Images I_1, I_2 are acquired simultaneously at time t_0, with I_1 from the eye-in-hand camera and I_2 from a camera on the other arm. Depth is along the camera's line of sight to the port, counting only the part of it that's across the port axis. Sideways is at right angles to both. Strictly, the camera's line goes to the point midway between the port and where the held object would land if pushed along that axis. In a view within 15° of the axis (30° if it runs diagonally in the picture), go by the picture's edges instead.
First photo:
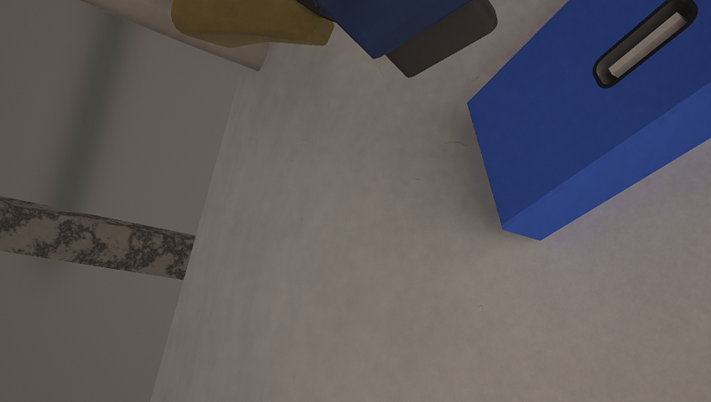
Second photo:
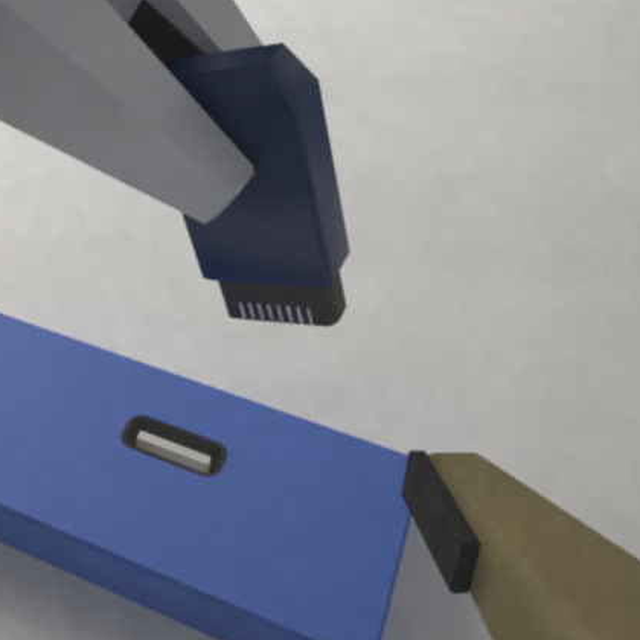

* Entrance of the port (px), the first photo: [640, 43]
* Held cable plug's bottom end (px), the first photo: [448, 44]
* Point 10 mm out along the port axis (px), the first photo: [611, 25]
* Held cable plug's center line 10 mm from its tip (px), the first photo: [420, 10]
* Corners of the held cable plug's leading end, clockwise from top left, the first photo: [404, 58], [493, 4], [500, 28], [406, 81]
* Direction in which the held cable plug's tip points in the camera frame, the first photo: [0.63, 0.40, 0.66]
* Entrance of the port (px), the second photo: [173, 445]
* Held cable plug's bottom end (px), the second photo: [285, 310]
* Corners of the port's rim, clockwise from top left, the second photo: [136, 415], [226, 449], [213, 476], [121, 441]
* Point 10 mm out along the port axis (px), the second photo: [175, 416]
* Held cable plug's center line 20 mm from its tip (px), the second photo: [260, 211]
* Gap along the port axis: 41.7 mm
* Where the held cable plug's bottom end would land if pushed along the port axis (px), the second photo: [256, 451]
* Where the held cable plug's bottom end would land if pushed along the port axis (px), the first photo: [586, 112]
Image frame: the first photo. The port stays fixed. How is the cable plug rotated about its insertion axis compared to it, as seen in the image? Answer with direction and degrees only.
clockwise 5 degrees
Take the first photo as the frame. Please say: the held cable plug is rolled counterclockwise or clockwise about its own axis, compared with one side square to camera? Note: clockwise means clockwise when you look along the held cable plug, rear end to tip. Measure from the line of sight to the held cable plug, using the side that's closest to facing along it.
Clockwise
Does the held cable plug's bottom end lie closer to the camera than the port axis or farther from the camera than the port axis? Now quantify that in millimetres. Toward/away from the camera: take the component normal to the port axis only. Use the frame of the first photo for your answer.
0.5 mm farther
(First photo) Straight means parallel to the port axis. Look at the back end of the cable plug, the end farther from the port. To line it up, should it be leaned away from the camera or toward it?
Away
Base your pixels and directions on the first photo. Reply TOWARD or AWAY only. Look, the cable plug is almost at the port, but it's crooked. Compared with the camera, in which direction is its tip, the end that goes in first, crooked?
AWAY
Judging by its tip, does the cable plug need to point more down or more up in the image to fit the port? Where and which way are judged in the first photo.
up
